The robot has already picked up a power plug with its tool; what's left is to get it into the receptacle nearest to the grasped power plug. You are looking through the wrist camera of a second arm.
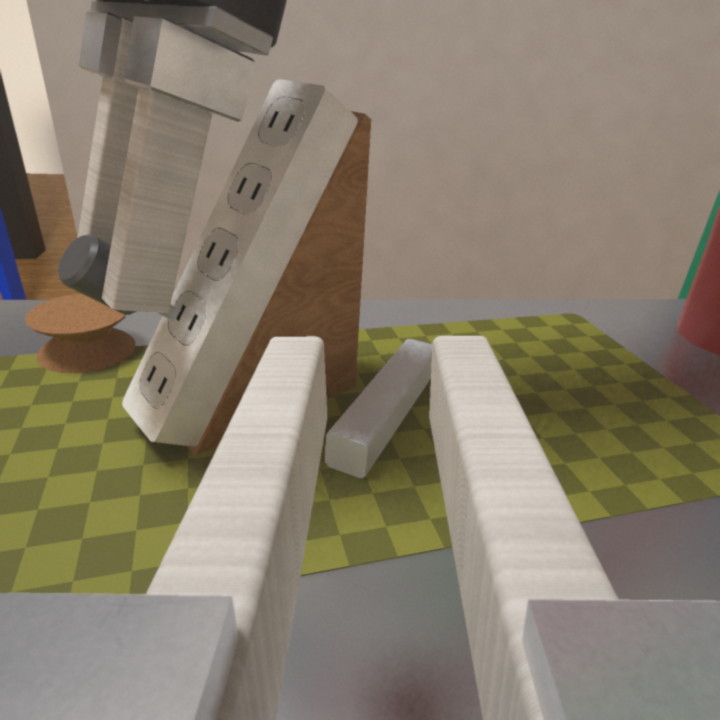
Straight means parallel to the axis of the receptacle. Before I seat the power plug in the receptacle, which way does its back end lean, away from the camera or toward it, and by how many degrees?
Toward the camera, by 2.4 degrees.
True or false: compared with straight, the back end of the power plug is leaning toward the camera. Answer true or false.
true
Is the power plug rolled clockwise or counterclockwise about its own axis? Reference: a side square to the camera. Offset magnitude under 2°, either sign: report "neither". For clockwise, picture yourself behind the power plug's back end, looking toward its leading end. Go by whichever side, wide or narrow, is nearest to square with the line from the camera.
clockwise
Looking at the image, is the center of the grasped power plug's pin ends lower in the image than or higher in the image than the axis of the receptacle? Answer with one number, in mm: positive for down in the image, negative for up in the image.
-0.9
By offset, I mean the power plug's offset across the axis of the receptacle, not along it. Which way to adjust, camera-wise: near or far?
Near.
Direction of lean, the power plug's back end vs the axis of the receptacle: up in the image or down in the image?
up
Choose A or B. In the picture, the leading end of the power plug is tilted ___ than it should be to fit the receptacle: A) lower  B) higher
A
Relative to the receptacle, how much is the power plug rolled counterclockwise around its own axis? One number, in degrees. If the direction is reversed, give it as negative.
-1.5
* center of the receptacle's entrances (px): (186, 317)
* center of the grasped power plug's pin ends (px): (170, 310)
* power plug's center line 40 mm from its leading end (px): (94, 268)
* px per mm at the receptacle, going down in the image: 2.1
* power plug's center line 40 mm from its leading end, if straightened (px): (86, 281)
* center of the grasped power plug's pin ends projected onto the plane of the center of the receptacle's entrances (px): (184, 314)
